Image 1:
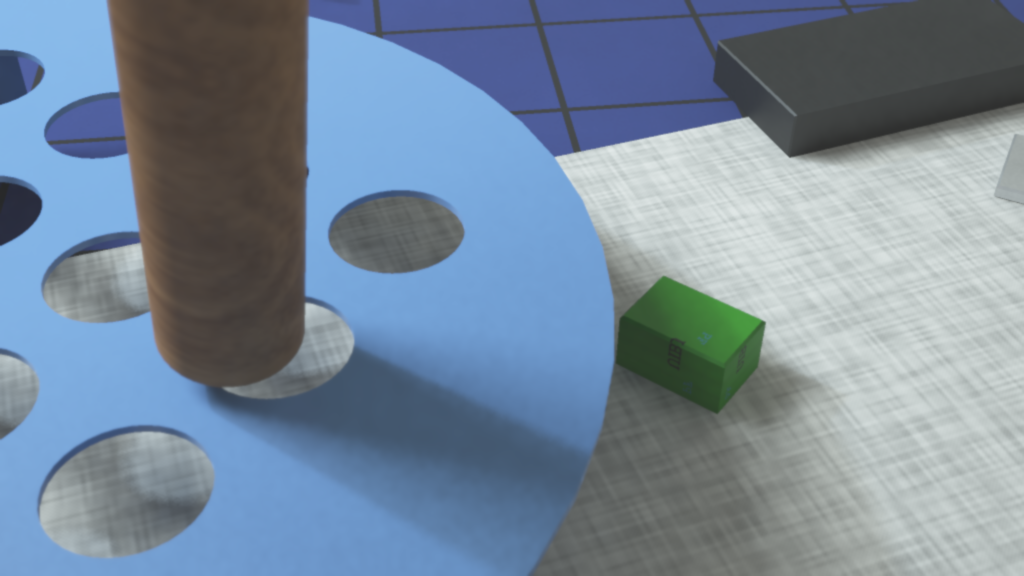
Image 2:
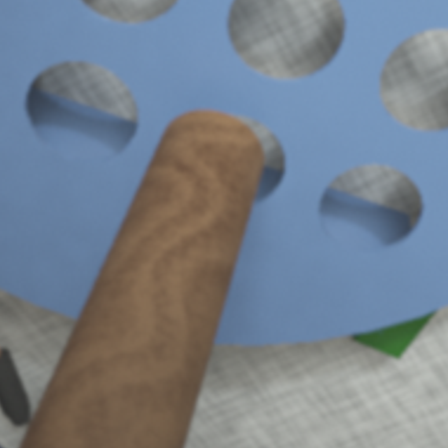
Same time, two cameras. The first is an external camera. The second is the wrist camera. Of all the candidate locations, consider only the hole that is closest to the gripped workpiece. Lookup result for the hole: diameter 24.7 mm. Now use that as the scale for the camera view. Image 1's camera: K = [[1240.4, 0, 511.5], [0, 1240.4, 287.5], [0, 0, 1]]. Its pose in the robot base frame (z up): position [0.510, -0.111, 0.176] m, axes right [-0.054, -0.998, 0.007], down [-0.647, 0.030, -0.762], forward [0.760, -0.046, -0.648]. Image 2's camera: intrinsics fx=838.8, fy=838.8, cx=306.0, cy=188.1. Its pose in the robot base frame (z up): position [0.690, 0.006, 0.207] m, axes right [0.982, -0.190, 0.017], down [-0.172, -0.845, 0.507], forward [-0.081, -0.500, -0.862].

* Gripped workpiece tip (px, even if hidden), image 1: (230, 334)
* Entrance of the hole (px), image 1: (277, 344)
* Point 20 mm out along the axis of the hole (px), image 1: (262, 247)
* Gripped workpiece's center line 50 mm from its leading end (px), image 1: (215, 96)
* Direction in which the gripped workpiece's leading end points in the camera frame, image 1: [-0.13, 0.63, 0.76]
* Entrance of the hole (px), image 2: (231, 163)
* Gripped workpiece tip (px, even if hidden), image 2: (214, 148)
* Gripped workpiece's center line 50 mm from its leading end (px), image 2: (152, 317)
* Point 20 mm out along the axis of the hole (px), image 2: (226, 209)
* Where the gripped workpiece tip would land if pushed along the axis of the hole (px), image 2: (215, 139)
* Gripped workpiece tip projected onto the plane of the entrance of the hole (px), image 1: (234, 354)

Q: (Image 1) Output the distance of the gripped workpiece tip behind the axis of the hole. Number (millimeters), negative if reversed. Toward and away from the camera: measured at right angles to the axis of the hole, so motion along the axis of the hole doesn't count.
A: -1

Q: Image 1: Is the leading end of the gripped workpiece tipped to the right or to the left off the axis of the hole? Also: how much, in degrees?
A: Left, 4°

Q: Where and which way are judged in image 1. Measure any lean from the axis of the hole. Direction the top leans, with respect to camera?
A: Toward the camera.

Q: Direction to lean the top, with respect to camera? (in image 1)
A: Away from the camera.
